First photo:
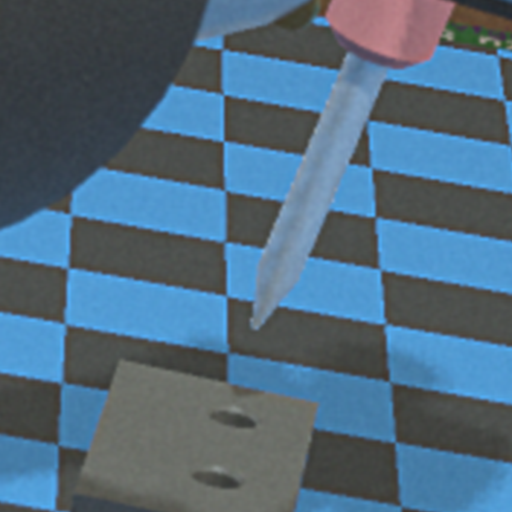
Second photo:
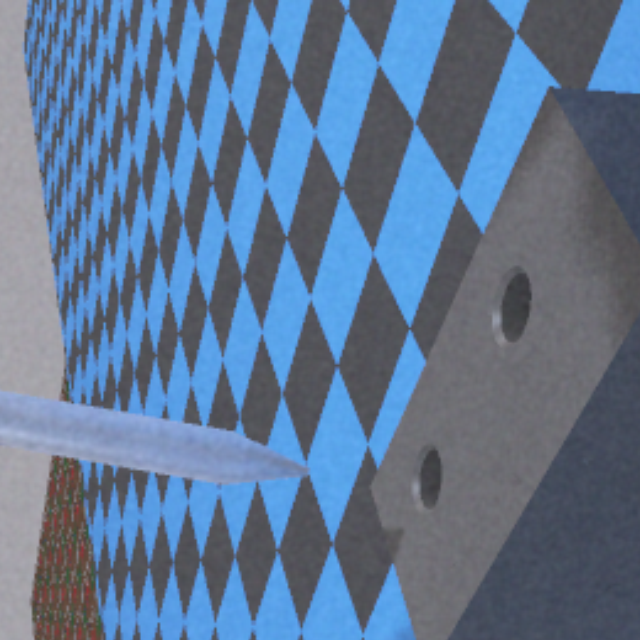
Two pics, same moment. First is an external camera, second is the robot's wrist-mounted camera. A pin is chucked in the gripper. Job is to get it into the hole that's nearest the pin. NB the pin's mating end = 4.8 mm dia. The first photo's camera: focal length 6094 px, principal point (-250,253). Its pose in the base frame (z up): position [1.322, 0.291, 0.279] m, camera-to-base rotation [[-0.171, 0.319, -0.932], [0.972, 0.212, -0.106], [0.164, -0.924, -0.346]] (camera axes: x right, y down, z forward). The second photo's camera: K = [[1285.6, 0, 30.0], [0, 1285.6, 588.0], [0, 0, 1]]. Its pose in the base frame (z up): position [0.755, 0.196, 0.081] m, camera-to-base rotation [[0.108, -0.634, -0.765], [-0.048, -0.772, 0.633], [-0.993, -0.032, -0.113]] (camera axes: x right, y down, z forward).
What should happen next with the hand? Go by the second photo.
Tilt the pin's rear end 7° toward the bottom of the picture and 7° to the near side, pivoting on its tip. Then slide it straight in.
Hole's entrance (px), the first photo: (233,416)
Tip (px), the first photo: (254,328)
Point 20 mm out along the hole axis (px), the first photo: (268,254)
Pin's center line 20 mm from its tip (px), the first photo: (320,173)
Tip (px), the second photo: (308,472)
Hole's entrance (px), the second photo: (426,479)
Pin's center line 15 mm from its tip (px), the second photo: (143,443)
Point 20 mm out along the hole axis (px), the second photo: (209,470)
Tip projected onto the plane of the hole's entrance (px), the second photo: (426,477)
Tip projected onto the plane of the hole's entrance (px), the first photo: (235,417)
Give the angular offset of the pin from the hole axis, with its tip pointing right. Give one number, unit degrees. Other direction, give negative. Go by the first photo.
-10
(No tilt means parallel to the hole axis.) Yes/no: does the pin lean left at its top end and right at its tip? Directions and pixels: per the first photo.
no
